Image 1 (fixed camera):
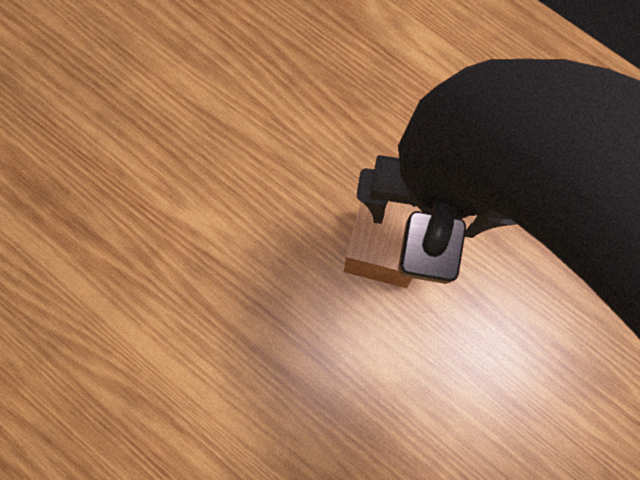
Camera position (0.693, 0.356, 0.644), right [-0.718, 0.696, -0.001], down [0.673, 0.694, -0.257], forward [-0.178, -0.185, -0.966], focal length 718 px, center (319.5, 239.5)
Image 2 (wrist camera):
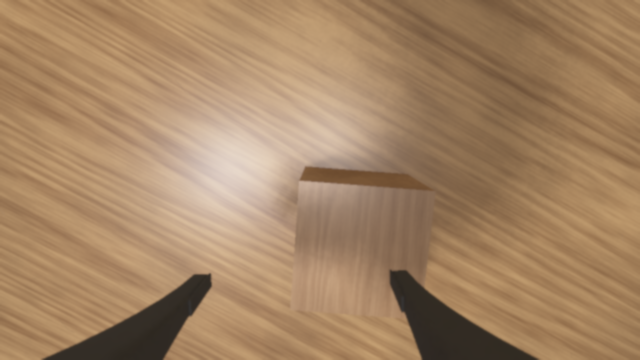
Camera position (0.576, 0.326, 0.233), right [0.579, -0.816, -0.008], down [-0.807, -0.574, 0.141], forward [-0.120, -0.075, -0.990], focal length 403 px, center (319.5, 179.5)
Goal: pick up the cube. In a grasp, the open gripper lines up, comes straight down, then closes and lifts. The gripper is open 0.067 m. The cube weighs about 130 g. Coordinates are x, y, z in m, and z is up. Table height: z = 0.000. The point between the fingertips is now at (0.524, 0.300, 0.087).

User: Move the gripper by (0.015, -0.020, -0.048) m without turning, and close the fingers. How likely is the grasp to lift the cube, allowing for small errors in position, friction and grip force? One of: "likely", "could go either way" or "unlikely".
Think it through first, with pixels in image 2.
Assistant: Open fingertips: (287, 241) and (422, 238)
Their height above the table: 0.039 m
Way in: clear.
The fingers overlap it by 0.021 m from their tips.
Width at the pads: 0.059 m
Once gripped, the pads press on it about 5° from head-on.
Weight: about 130 g
Center of mass: (355, 233), 0.001 m horizontally from the middle of where it's gripped
The pads can hold that.
Answer: likely

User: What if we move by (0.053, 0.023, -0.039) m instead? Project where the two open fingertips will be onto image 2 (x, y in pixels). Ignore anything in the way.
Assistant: (256, 128) and (404, 124)

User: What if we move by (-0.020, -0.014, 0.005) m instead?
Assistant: (209, 346) and (388, 343)

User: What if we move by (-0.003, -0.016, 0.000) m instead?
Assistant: (242, 308) and (418, 305)

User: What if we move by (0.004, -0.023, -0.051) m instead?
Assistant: (281, 259) and (413, 256)
